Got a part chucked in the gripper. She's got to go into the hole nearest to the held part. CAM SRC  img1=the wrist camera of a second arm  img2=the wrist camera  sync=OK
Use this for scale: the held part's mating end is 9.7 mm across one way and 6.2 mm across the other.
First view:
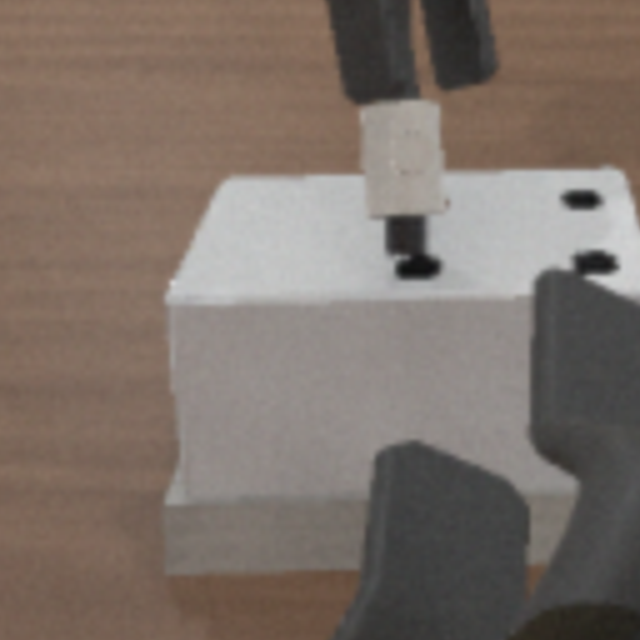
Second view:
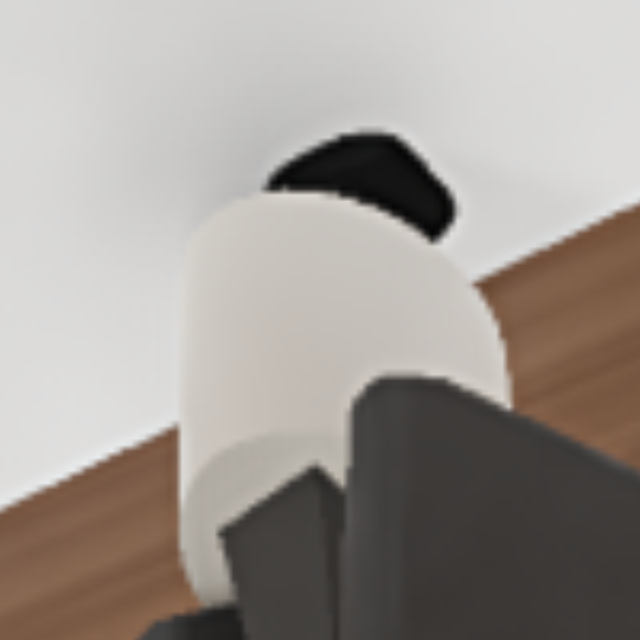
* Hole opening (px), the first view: (418, 267)
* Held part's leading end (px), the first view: (407, 255)
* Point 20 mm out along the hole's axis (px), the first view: (413, 149)
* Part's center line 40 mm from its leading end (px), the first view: (394, 9)
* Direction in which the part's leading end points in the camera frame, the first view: [0.05, 1.00, -0.02]
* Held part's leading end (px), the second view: (340, 253)
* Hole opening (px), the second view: (361, 203)
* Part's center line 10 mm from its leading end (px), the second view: (347, 380)
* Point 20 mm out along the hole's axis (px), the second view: (466, 551)
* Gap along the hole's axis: 2 mm
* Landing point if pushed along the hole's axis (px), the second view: (329, 217)
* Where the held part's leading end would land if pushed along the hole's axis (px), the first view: (407, 267)
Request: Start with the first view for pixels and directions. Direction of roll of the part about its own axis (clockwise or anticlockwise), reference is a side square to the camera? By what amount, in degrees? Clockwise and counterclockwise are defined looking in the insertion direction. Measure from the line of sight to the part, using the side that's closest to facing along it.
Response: Unclear from this view: probably between 4.0° anticlockwise and 43.0° anticlockwise. I'd look again from closer, or from another side.
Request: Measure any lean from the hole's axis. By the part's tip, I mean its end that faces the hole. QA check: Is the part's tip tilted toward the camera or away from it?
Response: The tip is tilted 21.7° toward the camera.
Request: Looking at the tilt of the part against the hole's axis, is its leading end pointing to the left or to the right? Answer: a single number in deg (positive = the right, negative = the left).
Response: 0.5
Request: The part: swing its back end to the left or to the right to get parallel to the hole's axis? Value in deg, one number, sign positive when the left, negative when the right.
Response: -0.5
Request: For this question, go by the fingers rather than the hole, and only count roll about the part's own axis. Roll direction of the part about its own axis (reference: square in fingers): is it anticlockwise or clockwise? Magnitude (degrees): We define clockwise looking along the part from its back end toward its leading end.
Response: Clockwise, 17.6°
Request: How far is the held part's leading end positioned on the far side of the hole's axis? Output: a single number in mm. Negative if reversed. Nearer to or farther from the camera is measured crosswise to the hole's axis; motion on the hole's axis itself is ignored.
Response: 0
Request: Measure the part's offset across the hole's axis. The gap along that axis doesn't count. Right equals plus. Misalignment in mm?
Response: -2 mm
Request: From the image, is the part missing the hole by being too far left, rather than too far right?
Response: Yes
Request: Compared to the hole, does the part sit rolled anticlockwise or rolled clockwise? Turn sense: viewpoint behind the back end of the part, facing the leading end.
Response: Anticlockwise
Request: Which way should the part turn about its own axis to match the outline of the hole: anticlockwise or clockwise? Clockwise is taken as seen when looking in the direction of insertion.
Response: Clockwise
